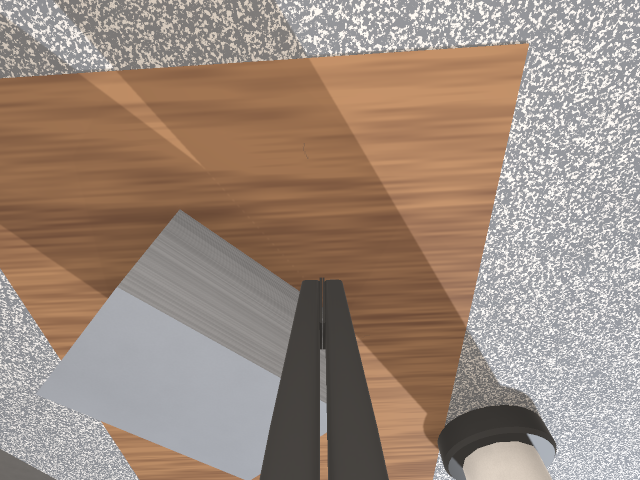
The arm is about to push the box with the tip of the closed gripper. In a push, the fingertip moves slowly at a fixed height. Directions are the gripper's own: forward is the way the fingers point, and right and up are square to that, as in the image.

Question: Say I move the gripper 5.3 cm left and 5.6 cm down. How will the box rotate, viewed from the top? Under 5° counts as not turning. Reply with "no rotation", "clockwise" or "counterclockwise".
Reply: no rotation

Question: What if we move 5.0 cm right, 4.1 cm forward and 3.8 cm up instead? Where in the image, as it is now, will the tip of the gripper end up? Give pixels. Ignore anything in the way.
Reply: [434, 163]

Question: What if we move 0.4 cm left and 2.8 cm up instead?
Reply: [311, 228]
